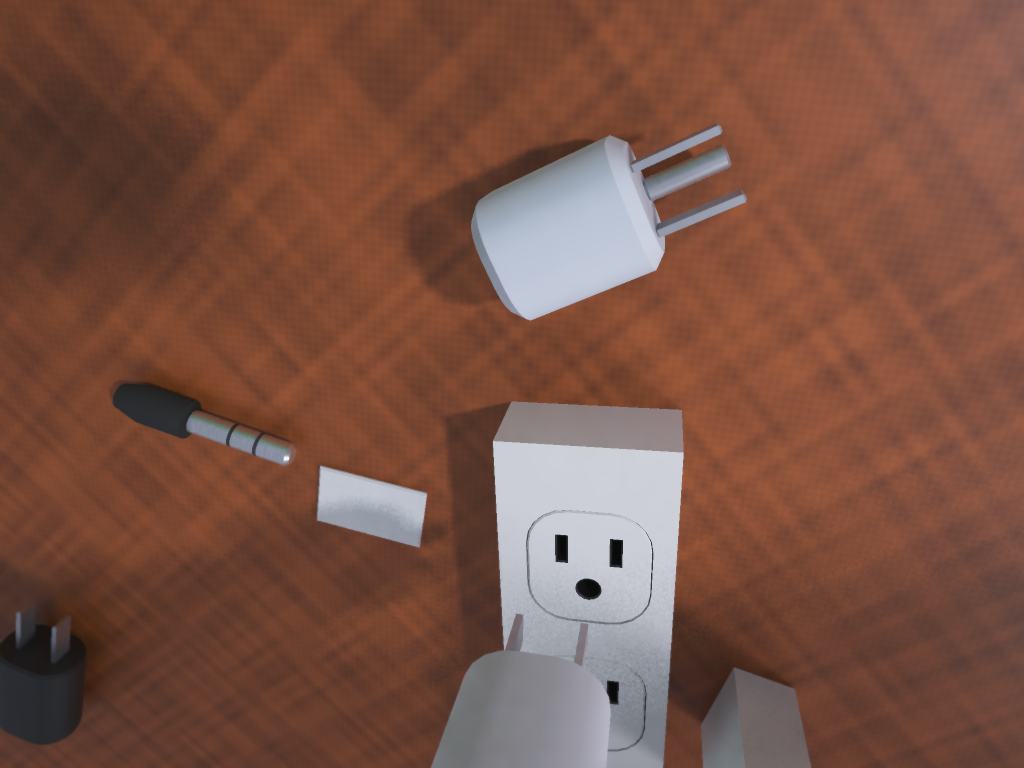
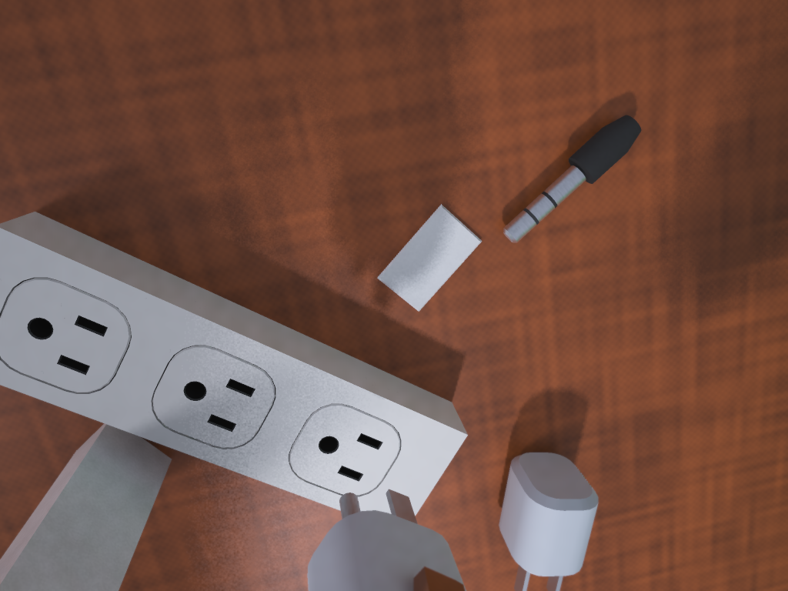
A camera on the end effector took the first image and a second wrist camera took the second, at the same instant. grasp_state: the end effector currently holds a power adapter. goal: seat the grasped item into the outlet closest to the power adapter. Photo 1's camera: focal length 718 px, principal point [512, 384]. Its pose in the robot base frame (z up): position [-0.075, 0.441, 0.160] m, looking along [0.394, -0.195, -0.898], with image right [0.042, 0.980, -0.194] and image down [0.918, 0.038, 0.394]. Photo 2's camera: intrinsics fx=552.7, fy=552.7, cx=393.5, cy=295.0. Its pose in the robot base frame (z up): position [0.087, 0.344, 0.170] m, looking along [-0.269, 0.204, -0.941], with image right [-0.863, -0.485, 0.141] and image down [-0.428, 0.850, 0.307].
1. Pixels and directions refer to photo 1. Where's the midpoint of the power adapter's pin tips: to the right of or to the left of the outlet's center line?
Left
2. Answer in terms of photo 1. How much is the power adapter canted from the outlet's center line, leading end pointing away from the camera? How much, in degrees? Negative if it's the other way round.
+3
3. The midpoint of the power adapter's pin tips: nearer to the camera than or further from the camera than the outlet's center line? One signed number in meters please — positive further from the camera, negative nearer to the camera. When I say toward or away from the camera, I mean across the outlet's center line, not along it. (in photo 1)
-0.001
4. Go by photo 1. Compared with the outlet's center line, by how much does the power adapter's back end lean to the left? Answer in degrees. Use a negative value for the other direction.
+1
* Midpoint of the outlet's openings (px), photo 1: [588, 569]
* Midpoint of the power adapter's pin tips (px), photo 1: [550, 651]
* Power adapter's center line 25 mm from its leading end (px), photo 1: [528, 753]
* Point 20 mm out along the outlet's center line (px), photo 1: [579, 628]
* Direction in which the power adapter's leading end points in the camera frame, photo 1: [0.20, -0.34, 0.92]
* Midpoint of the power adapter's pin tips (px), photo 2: [367, 506]
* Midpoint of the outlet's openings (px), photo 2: [345, 451]
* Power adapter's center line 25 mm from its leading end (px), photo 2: [385, 584]
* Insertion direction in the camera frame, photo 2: [-0.14, -0.31, 0.94]
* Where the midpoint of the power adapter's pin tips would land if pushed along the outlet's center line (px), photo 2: [358, 442]
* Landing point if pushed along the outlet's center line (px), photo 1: [569, 560]
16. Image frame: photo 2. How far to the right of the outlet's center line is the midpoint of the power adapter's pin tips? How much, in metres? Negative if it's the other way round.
+0.004
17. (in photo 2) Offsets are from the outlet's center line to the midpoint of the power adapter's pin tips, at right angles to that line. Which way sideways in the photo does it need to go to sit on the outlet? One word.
left
